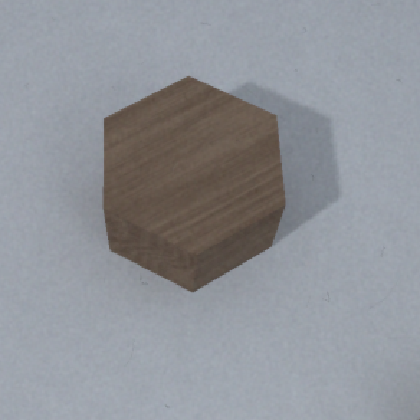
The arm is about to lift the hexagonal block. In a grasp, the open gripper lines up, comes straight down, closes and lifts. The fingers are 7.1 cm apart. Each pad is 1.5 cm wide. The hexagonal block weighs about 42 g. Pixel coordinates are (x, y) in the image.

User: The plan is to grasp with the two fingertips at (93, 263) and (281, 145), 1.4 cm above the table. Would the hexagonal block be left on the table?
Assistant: No
